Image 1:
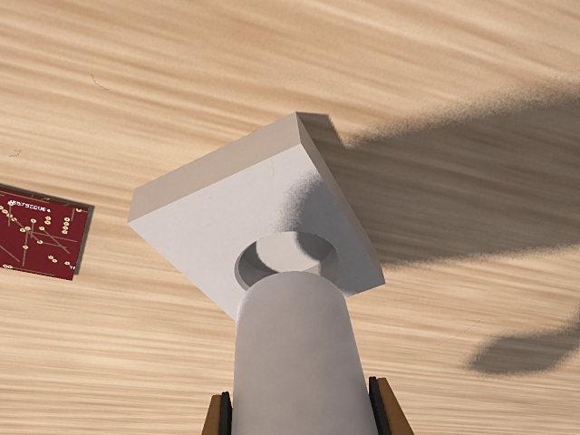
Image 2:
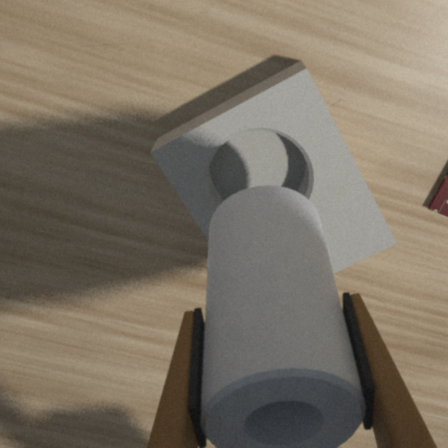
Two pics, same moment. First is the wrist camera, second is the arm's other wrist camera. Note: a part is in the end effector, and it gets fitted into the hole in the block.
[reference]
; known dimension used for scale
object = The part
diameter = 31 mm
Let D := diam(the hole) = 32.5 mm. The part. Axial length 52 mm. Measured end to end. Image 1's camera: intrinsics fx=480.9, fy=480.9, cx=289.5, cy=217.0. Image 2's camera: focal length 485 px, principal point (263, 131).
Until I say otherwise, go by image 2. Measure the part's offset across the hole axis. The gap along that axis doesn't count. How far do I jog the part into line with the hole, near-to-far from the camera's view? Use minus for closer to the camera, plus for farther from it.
-6 mm
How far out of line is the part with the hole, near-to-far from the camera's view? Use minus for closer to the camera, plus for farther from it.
+6 mm
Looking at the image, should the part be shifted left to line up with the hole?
Yes
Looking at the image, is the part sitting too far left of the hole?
No
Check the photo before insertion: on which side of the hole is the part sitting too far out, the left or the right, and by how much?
The right, 1 mm
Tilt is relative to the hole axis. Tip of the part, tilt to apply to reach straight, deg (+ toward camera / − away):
-14°
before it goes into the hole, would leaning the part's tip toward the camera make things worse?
yes
